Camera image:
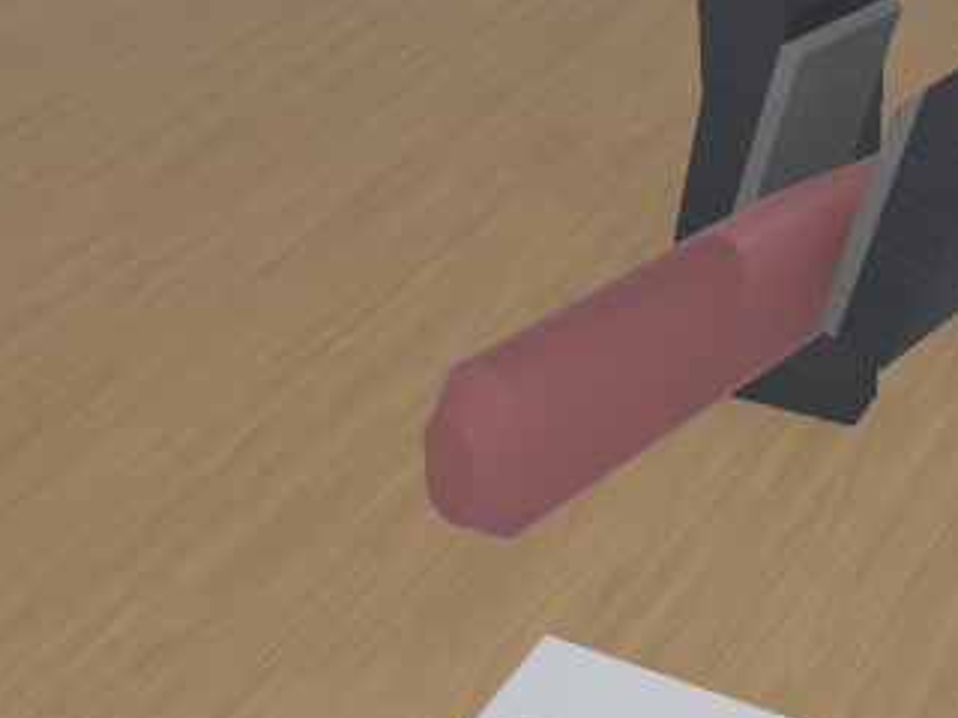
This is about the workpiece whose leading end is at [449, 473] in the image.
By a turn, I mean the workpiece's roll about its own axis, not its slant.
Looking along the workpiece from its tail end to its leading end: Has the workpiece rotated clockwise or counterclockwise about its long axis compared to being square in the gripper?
clockwise

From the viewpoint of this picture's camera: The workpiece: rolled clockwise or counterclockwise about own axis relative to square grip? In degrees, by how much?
15° counterclockwise
